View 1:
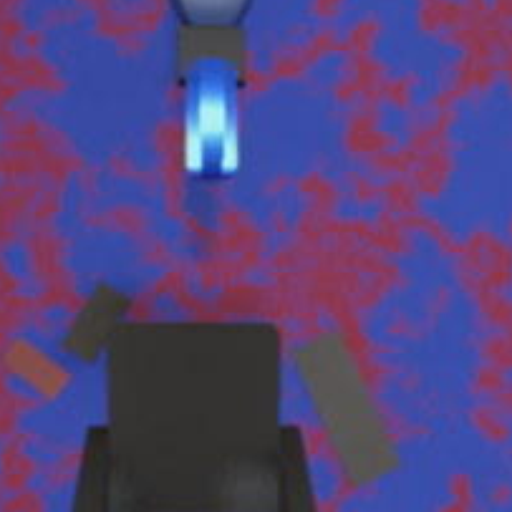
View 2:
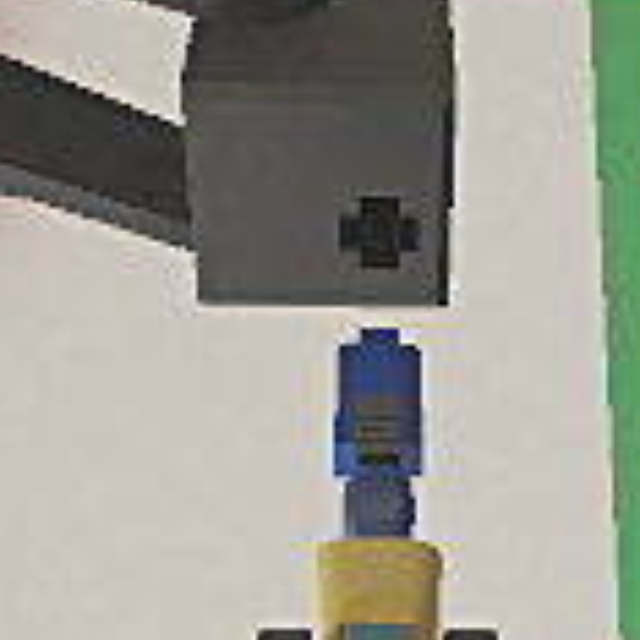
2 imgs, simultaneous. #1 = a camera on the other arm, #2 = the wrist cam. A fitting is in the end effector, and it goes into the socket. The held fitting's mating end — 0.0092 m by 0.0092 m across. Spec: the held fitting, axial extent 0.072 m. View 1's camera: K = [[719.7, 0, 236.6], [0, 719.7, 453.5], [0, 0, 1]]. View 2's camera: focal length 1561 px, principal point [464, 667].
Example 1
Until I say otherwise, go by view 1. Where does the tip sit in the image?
[211, 177]
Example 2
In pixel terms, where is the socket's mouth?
[211, 322]
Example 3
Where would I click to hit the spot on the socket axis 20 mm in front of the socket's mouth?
[211, 218]
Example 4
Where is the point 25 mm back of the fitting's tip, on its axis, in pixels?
[211, 36]
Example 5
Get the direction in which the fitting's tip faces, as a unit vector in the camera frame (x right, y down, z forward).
[-0.01, 0.98, 0.18]
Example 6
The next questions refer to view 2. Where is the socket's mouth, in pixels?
[379, 234]
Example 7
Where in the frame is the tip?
[379, 356]
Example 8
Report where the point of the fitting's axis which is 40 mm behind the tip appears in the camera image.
[378, 591]
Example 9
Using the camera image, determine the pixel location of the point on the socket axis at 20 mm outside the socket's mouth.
[379, 320]
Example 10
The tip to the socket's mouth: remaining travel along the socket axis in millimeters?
27.7 mm
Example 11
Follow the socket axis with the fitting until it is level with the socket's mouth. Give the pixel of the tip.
[379, 234]
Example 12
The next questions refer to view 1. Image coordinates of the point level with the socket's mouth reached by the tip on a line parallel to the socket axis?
[211, 322]
